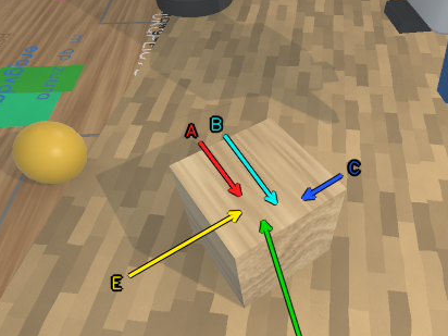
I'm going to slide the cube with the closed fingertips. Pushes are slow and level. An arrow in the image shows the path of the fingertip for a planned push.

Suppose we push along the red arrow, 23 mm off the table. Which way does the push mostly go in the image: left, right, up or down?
down

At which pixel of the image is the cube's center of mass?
(257, 212)

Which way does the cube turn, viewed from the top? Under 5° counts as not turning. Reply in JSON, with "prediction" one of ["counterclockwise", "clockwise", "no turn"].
{"prediction": "no turn"}
